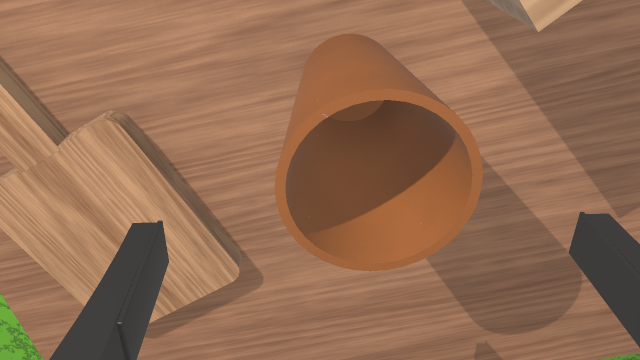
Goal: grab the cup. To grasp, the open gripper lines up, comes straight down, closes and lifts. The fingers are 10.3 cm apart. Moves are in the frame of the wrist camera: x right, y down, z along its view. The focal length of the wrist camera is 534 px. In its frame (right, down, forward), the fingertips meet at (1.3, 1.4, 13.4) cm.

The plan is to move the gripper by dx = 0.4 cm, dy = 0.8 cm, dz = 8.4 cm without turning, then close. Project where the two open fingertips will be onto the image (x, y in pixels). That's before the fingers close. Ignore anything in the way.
(234, 236) and (486, 230)

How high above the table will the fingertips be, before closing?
8.4 cm

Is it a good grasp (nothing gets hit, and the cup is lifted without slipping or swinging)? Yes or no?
No

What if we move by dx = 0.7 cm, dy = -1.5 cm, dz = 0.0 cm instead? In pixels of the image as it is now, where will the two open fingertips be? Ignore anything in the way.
(196, 180) and (602, 173)

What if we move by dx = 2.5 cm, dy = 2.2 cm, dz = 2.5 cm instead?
(275, 307) and (617, 298)
